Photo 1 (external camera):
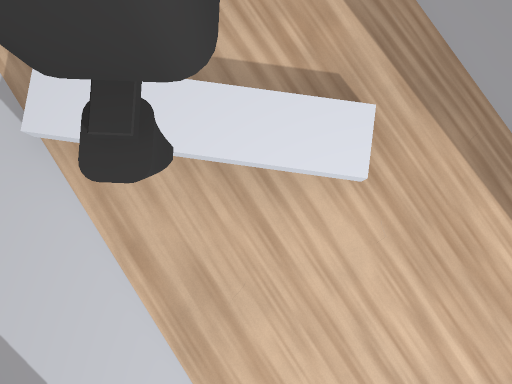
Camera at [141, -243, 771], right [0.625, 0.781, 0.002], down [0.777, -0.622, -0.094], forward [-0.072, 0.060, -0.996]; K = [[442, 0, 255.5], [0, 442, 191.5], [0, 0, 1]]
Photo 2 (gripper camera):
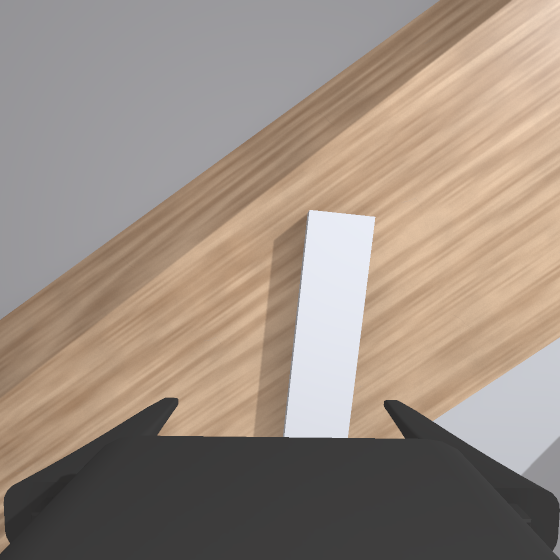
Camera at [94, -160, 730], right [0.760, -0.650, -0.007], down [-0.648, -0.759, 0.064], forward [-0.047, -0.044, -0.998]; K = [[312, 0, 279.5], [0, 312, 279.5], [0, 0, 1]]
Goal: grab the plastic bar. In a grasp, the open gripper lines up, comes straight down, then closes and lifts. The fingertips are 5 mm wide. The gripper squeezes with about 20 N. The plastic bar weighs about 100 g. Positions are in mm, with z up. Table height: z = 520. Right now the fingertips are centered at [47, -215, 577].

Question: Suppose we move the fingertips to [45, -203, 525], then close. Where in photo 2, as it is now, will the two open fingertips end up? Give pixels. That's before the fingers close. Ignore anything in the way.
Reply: [190, 354] and [345, 356]

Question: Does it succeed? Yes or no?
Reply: No
